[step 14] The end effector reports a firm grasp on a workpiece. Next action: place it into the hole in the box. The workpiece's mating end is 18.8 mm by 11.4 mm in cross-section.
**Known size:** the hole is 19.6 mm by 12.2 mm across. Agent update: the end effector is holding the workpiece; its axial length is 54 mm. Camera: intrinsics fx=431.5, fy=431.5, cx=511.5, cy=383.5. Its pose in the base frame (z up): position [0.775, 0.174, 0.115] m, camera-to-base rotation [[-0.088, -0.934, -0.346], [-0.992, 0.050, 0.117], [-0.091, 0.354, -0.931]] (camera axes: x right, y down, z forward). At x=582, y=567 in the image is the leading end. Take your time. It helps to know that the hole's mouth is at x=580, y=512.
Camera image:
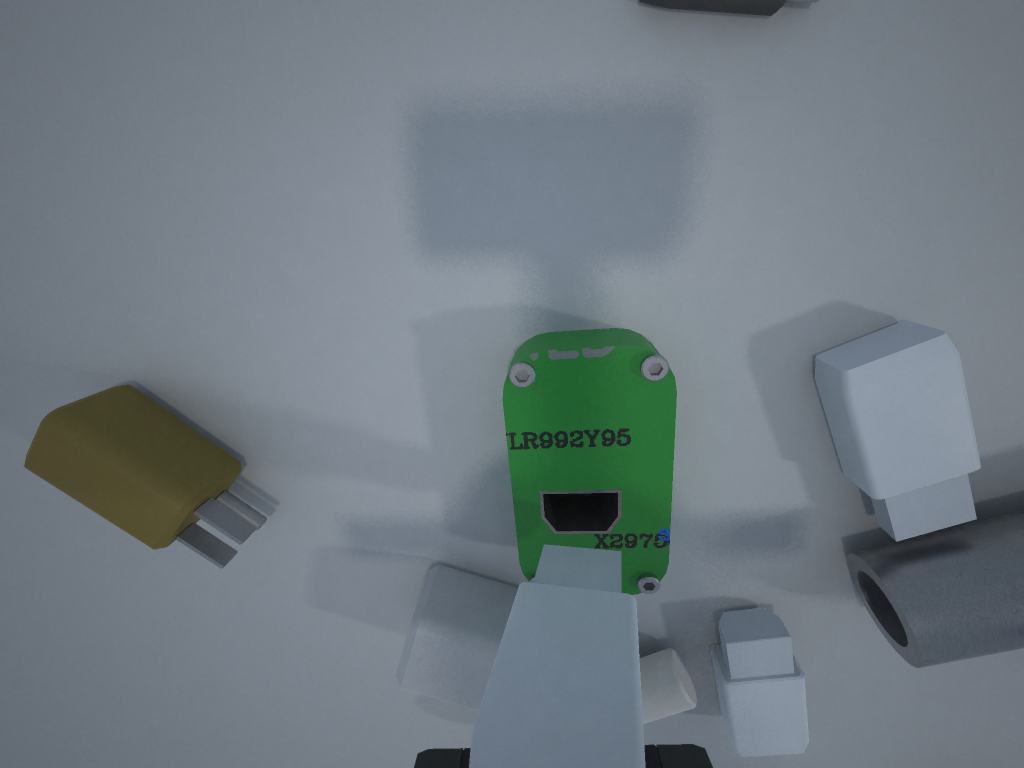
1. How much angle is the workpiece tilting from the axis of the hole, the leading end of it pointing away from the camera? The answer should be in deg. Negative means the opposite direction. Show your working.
Leading end at x=582, y=567
30 mm back along its center line: x=569, y=670
If it were straight, that would be at x=592, y=689
The difference has a component of 15.8 px closer to the camera
At about 3.81 px/mm, that's 15.8 / 3.81 = 4.1 mm
Its back end leans asin(4.1 / 30) = 8° that way, so its leading end points farther from the camera
So: 8

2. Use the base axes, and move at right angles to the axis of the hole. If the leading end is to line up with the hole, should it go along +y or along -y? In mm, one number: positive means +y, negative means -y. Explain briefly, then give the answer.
Move right ≈ 0.8 mm, along [0.04, -1.00, 0.00]
Move farther from the camera ≈ -7.4 mm, along [-1.00, -0.04, 0.00]
y: 0.8 × -1.0 + -7.4 × -0.04 = -0.5 mm
So: -0.5

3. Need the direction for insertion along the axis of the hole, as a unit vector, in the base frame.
[0.00, 0.00, -1.00]

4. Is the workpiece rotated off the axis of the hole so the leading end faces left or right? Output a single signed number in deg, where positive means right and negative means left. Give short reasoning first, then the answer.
Leading end at x=582, y=567
30 mm back along its center line: x=569, y=670
If it were straight, that would be at x=592, y=689
The difference has a component of 21.0 px left
At about 5.48 px/mm, that's 21.0 / 5.48 = 3.8 mm
Its back end leans asin(3.8 / 30) = 7° that way, so its leading end points right
So: 7

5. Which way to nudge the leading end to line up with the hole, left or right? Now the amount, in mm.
right, 0.8 mm

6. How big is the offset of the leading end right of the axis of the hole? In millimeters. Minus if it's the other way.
-0.8

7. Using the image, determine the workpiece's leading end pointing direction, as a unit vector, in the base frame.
[-0.13, -0.13, -0.98]

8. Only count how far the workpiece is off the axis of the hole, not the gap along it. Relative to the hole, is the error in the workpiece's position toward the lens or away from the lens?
Away from the lens

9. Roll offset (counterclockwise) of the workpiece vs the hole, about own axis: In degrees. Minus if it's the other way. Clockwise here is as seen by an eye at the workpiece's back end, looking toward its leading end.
-1

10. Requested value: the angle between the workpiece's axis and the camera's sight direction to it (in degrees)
36°

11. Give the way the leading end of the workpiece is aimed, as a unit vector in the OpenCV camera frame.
[0.23, -0.23, 0.95]

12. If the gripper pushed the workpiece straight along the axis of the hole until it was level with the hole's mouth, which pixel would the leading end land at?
x=579, y=534
